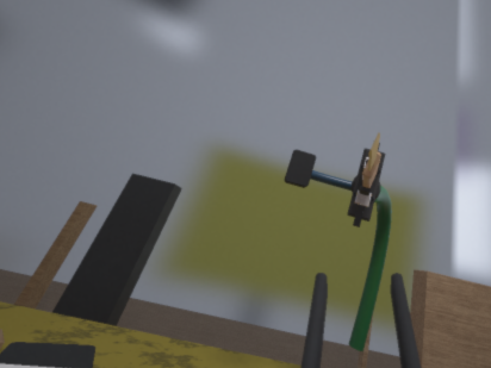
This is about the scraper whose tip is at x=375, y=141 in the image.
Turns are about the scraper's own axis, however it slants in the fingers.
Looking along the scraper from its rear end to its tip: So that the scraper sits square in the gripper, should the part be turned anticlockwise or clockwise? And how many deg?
clockwise, 11°

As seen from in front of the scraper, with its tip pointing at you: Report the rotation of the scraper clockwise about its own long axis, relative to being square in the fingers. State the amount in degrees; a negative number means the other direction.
11

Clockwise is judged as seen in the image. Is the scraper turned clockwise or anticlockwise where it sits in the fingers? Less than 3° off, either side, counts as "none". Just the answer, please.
clockwise

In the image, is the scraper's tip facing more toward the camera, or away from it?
toward
